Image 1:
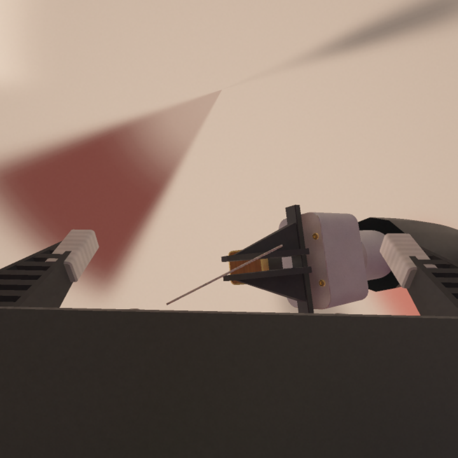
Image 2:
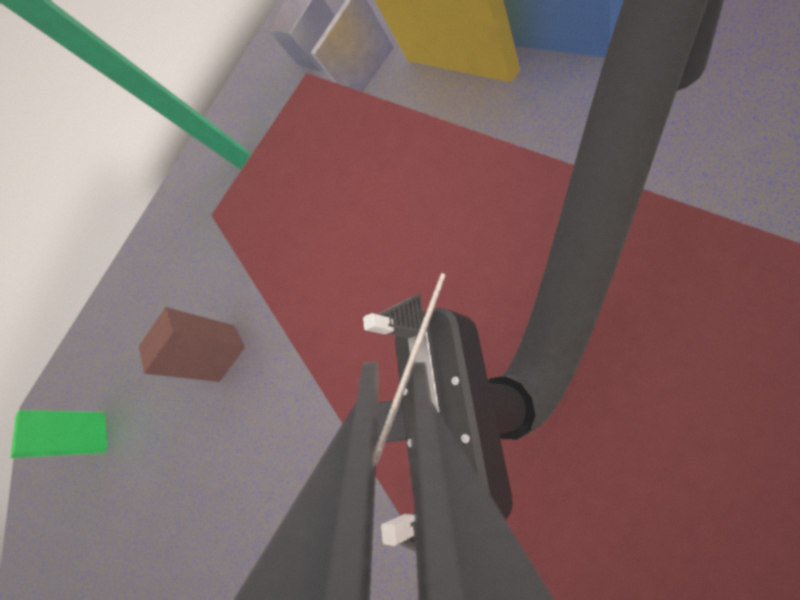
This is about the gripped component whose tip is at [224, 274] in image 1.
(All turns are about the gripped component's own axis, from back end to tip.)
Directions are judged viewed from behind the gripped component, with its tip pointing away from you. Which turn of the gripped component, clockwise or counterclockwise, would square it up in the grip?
counterclockwise
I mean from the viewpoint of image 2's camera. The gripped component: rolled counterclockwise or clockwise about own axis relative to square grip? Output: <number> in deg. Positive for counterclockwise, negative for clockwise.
-21
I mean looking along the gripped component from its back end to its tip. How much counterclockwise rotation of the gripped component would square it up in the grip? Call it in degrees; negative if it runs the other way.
21
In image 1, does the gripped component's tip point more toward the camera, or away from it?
toward
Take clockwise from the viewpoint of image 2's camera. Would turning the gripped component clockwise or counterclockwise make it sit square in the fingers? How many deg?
21° counterclockwise
